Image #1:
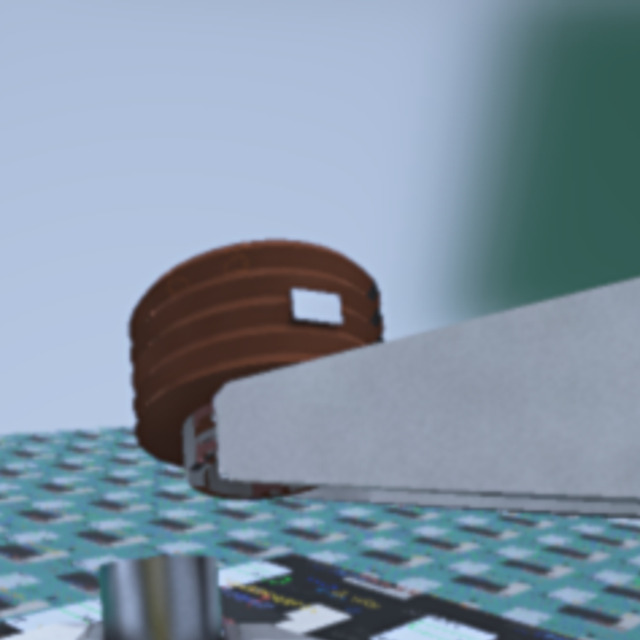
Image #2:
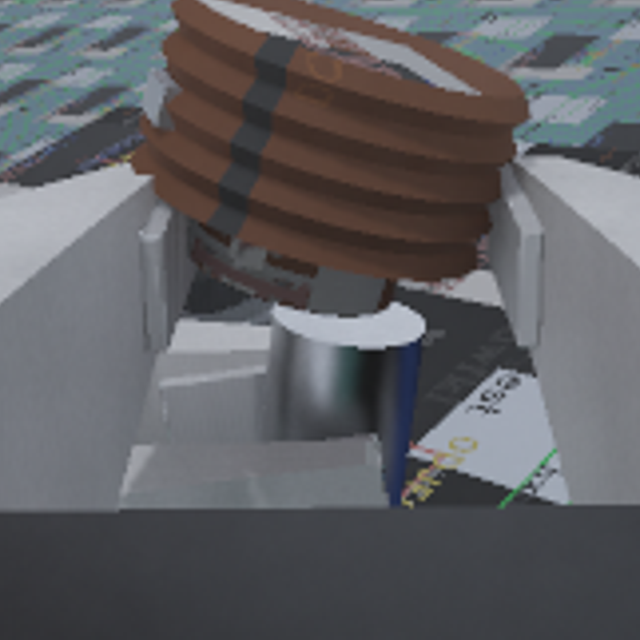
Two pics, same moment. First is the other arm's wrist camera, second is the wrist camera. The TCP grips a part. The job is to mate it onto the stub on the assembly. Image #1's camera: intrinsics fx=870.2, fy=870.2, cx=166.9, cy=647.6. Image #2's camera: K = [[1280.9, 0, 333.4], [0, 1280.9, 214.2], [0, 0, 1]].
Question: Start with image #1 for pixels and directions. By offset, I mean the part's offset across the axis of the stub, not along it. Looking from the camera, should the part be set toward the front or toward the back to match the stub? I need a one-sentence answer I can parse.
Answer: It should be set toward the back.

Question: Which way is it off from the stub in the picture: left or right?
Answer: Right

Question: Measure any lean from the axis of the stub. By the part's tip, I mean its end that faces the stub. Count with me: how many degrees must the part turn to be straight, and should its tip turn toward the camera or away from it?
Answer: 11 degrees, away from the camera.

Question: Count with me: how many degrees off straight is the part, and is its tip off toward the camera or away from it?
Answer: 11 degrees, toward the camera.

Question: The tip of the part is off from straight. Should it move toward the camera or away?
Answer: away
